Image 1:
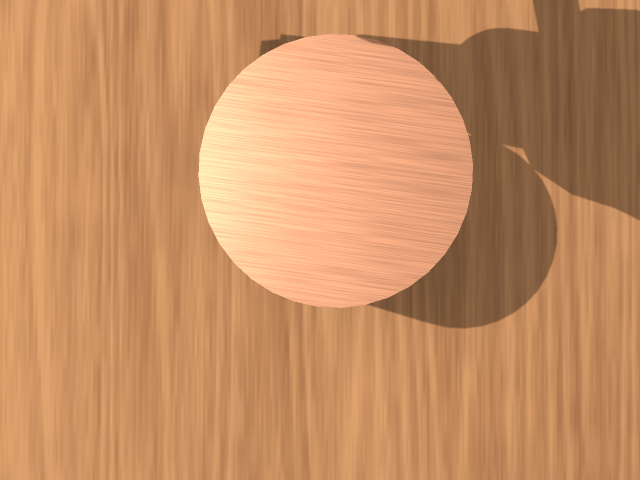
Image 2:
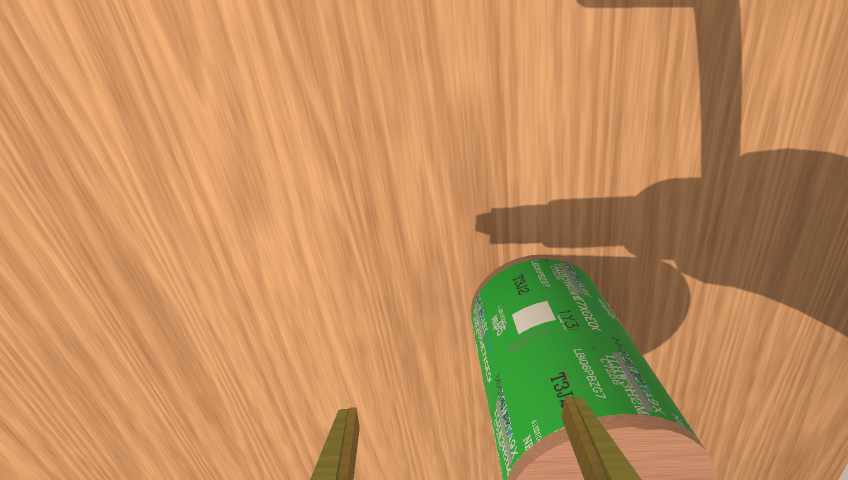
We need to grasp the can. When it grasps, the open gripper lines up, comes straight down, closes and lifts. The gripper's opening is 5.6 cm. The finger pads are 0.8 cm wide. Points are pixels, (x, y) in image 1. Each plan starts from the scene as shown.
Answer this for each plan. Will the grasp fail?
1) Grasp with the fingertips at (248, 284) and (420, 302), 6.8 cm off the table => Yes
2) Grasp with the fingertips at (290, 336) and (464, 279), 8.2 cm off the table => Yes
